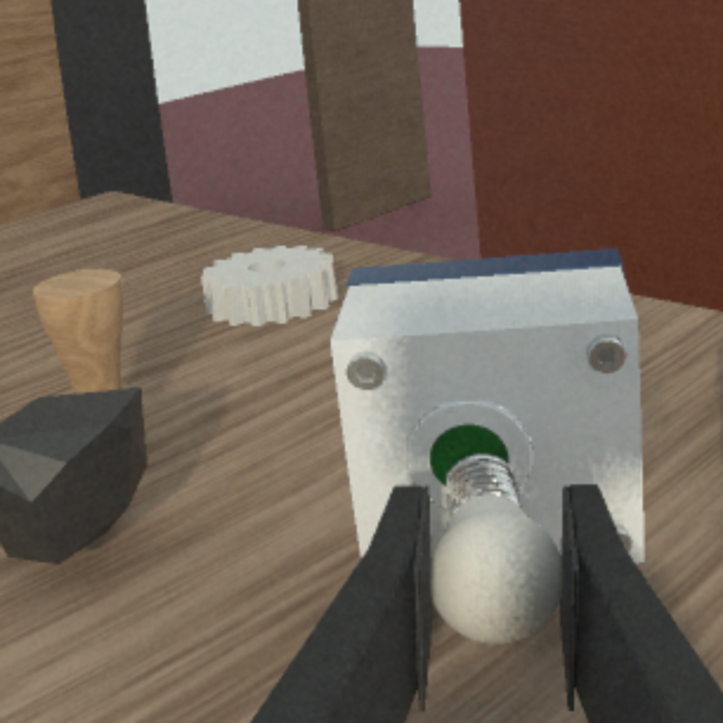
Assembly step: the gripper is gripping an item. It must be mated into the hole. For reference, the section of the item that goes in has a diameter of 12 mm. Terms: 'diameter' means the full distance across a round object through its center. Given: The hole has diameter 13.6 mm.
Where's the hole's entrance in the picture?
[469, 459]
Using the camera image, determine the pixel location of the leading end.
[479, 481]
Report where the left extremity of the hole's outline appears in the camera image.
[429, 458]
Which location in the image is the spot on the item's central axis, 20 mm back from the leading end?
[492, 556]
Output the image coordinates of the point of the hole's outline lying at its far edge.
[468, 493]
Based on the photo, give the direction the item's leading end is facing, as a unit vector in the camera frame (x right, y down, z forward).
[-0.09, -0.39, 0.92]
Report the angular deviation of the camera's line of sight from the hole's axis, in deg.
28
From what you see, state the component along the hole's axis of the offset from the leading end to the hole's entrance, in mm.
3.1
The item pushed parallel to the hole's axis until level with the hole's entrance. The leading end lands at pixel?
[480, 472]
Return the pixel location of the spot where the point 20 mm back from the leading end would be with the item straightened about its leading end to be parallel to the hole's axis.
[478, 544]
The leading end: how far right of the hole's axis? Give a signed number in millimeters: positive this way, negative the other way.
1.9
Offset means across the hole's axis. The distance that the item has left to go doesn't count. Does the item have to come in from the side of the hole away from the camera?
Yes
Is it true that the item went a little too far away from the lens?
Yes
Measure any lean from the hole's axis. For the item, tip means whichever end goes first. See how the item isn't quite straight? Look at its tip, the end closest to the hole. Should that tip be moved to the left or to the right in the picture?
Right
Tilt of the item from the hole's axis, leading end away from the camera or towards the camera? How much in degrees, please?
7 degrees towards
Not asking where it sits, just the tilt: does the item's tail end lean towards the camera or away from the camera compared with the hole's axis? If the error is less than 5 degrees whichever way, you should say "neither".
away
